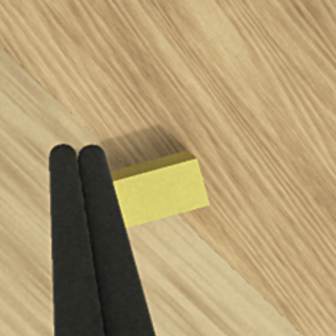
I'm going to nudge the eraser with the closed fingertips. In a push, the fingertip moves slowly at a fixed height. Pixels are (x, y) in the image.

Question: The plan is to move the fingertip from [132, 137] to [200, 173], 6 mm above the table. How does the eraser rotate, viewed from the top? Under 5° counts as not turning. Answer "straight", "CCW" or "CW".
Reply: CW
